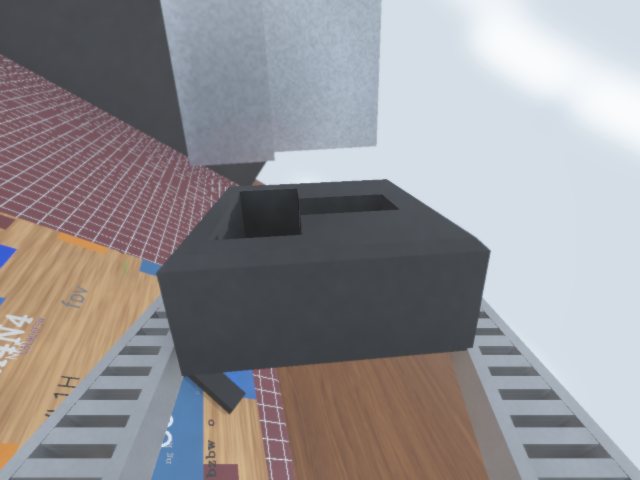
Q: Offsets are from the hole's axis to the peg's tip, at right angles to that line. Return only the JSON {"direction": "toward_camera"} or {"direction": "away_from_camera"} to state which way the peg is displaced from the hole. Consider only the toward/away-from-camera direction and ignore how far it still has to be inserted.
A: {"direction": "toward_camera"}
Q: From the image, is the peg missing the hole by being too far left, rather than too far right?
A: Yes
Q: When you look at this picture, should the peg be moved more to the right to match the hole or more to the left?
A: right
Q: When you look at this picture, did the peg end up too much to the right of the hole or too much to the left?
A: left
